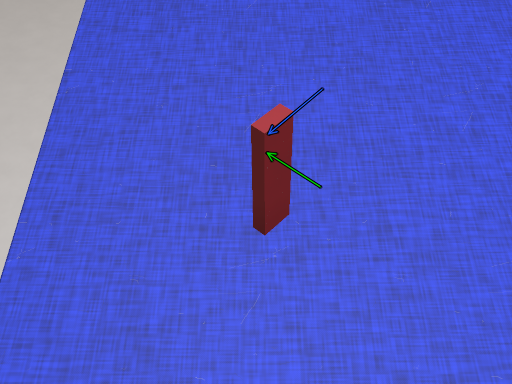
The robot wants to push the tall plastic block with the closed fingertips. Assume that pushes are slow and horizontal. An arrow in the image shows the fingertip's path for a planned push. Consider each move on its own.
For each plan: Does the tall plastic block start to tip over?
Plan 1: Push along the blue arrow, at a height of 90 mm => Yes.
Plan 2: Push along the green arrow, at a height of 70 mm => Yes.
